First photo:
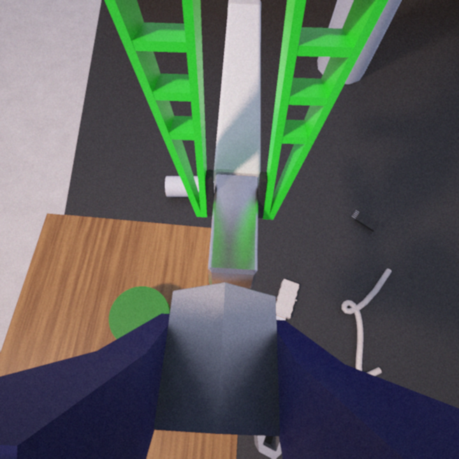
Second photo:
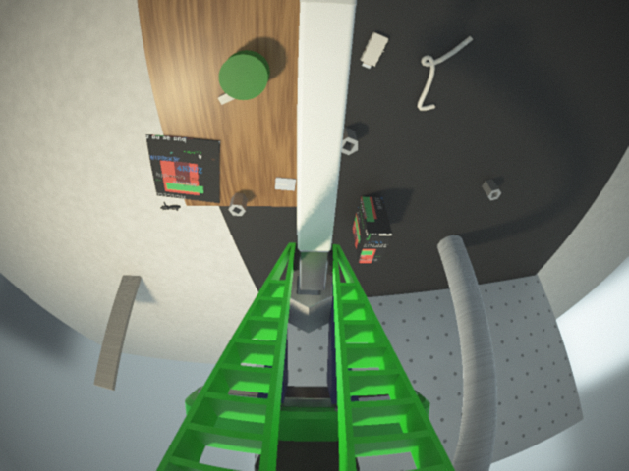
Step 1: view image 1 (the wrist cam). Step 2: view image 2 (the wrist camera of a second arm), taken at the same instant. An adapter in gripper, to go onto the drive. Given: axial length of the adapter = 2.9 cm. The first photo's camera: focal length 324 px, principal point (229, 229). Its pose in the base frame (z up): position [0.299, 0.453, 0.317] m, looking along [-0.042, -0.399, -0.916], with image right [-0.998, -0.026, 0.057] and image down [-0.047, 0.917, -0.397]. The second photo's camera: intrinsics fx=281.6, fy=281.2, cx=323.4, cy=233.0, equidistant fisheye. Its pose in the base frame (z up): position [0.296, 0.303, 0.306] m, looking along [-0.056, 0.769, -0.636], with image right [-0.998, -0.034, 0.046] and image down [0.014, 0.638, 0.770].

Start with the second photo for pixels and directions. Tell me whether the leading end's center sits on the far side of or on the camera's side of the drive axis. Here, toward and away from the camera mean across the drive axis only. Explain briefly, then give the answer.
The second photo: leading end at (308, 285), drive at (312, 281)
The first photo: leading end at (223, 302), drive at (231, 280)
Let g be the gap along the axis, d the offset away from the second photo's camera, and s the offset to the right in the second photo
s ≈ -1.8 mm
In the second photo it looks 2.3 mm out along the axis: 0.58 g - 0.82 d - 0.01 s = 2.3
In the first photo it looks 5.7 mm out along the axis: 0.94 g + 0.34 d = 5.7
Solving: g = 5.6 mm, d = 1.2 mm
Answer: far side

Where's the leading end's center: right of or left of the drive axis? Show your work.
Leading end at (308, 285), drive at (312, 281)
Gap along the axis ≈ 5.6 mm
Pushed straight on, it lands at (309, 279)
Its miss has a component of 3.5 px left
Scale that way ≈ 1.91 px/mm
Offset = 3.5 / 1.91 = 1.8 mm
Answer: left

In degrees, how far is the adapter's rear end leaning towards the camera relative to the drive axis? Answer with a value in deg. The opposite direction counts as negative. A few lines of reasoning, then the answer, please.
Leading end at (308, 285)
20 mm back along its center line: (308, 305)
If it were straight, that would be at (308, 303)
The difference has a component of 1.2 px towards the camera
At about 1.43 px/mm, that's 1.2 / 1.43 = 0.8 mm
Its rear end leans asin(0.8 / 20) = 2° that way, so its leading end points away from the camera
Answer: 2
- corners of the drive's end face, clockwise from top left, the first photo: (211, 272), (253, 274), (250, 288), (212, 286)
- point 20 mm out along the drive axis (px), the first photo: (228, 360)
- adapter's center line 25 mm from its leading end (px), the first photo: (218, 411)
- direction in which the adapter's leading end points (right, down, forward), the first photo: [0.04, -0.85, 0.52]
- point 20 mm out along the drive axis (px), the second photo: (311, 300)
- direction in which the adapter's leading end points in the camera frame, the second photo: [0.05, -0.74, -0.68]
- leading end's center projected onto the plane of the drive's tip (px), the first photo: (225, 282)

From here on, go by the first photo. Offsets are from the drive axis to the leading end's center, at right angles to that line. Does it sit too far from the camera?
Yes.

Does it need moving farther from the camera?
No.
